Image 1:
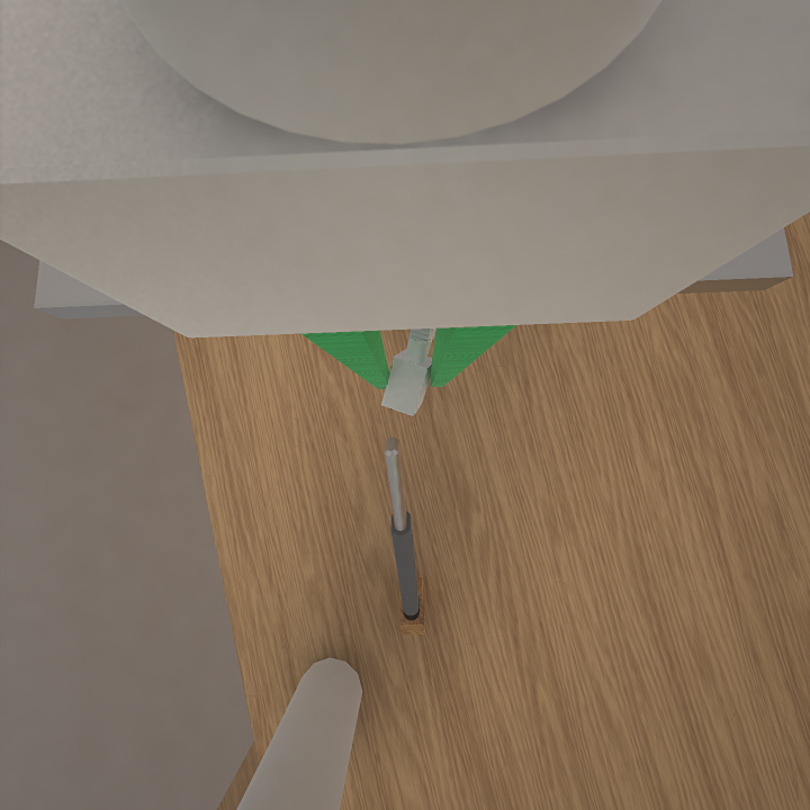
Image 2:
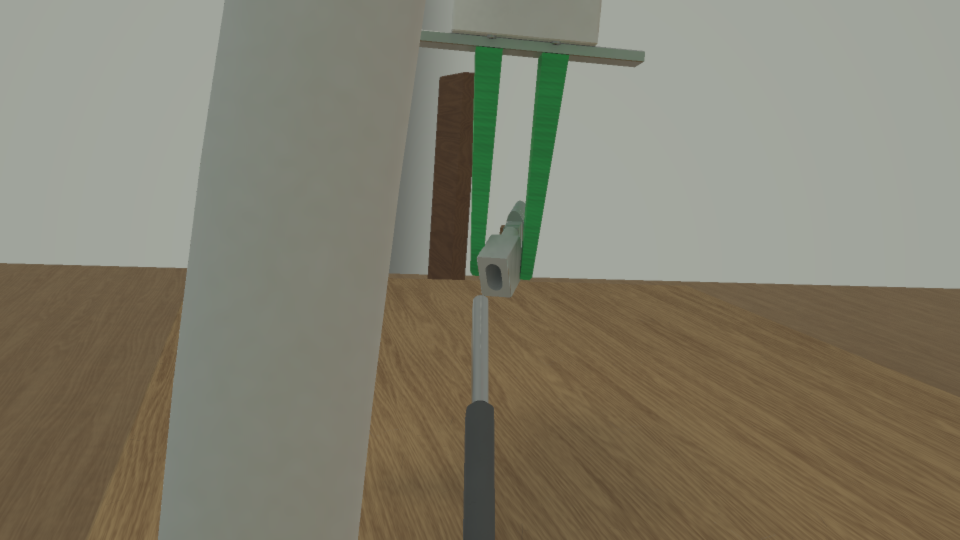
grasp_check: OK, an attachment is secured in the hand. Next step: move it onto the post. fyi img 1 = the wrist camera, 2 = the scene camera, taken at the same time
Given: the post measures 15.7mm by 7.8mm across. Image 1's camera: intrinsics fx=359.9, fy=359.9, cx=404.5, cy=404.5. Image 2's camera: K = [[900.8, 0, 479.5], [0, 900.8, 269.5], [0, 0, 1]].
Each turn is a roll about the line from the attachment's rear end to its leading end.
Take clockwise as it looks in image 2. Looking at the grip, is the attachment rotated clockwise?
No

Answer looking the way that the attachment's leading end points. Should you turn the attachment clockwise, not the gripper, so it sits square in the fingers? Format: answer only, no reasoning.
No
